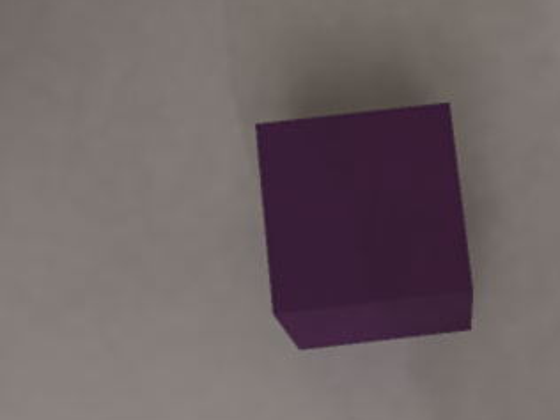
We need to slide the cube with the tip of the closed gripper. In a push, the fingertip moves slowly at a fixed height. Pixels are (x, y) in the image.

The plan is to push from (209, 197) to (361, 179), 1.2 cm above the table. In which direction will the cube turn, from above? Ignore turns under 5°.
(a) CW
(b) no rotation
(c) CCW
a

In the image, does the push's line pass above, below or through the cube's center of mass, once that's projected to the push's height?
Above it

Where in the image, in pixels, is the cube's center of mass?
(370, 233)

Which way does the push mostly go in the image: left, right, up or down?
right
